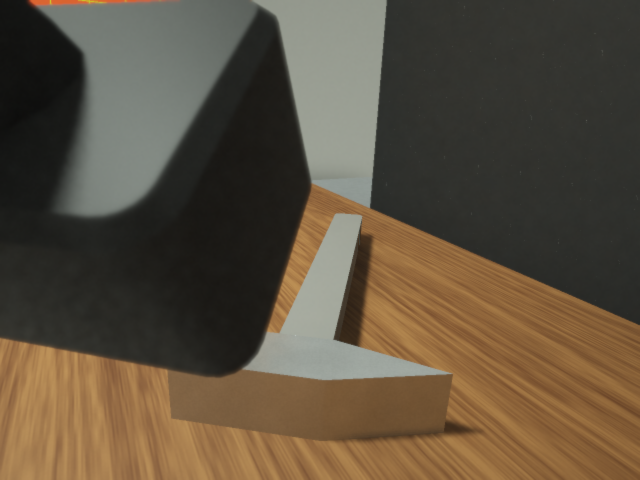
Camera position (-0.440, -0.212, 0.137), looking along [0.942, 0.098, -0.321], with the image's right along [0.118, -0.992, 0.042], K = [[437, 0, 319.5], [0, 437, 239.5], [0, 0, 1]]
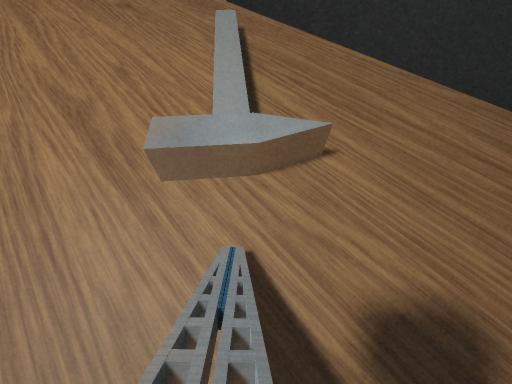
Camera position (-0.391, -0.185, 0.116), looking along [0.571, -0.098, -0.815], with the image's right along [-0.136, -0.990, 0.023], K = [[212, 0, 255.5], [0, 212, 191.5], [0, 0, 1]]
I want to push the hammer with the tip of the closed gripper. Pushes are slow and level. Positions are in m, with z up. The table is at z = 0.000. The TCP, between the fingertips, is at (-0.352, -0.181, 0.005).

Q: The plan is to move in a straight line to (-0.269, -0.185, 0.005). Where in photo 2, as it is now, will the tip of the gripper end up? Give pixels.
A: (230, 146)

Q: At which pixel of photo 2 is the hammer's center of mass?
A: (227, 130)

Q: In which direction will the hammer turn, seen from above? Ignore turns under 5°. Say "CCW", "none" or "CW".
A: none
